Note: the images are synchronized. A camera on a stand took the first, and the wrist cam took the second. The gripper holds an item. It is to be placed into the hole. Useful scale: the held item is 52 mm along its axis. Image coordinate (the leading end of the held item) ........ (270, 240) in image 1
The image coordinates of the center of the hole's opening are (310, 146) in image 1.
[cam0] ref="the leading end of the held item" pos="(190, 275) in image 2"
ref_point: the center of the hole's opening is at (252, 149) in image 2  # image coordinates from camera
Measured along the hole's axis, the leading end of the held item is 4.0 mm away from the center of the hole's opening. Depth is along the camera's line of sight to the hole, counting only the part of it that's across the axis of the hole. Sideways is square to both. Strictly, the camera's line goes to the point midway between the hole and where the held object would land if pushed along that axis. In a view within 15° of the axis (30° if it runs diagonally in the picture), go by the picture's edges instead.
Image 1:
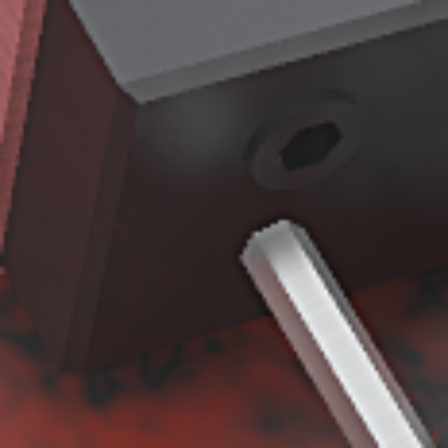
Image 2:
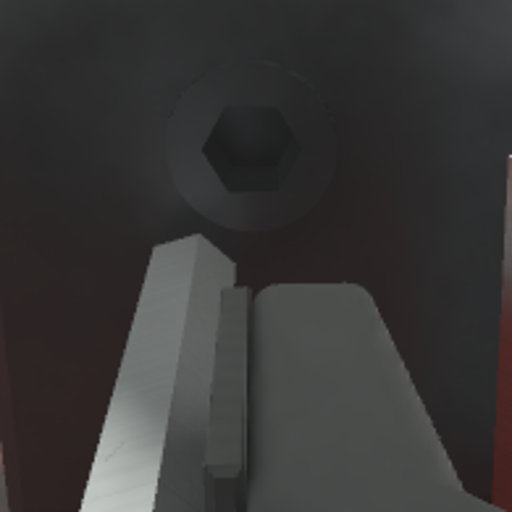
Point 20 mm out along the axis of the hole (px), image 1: (396, 285)
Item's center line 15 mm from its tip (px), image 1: (333, 345)
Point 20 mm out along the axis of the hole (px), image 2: (249, 216)
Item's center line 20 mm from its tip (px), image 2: (174, 372)
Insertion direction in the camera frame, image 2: [-0.10, -0.37, 0.92]
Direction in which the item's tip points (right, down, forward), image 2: [-0.10, -0.37, 0.92]
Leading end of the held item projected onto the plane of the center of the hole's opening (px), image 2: (193, 260)
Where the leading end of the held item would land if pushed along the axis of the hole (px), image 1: (253, 212)
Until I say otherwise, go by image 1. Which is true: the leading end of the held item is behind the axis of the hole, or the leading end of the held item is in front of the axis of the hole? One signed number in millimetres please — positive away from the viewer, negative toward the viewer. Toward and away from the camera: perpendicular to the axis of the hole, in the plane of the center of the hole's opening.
5.9
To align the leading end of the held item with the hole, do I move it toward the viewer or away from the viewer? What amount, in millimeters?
5.9 mm toward
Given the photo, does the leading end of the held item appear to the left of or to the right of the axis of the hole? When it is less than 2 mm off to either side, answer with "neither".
Left
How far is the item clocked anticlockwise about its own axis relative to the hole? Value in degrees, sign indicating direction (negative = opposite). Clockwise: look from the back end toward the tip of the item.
16
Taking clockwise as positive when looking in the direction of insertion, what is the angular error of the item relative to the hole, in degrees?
-16°
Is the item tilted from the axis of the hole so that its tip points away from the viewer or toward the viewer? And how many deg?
0°
